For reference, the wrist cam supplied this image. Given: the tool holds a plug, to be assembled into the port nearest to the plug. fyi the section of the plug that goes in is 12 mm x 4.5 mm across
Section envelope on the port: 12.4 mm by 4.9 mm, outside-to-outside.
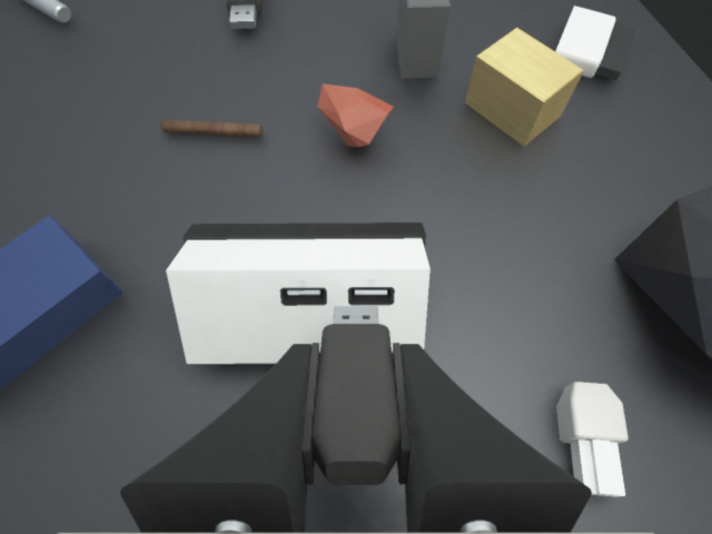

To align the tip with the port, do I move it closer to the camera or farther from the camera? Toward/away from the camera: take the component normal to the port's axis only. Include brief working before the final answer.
Tip at [356, 312], port at [371, 296]
Gap along the axis ≈ 11.3 mm
Pushed straight in, it lands at [356, 290]
Its miss has a component of 5.8 px closer to the camera
Scale that way ≈ 2.87 px/mm
Offset = 5.8 / 2.87 = 2.0 mm
So: farther
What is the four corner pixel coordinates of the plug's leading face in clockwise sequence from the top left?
[334, 305], [377, 305], [377, 318], [334, 318]
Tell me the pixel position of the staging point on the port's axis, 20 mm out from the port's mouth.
[373, 336]
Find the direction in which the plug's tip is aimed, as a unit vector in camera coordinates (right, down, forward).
[0.00, -0.48, 0.88]
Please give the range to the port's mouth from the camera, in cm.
14.5 cm
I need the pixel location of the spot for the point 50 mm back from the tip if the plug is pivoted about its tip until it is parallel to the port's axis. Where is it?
[356, 463]
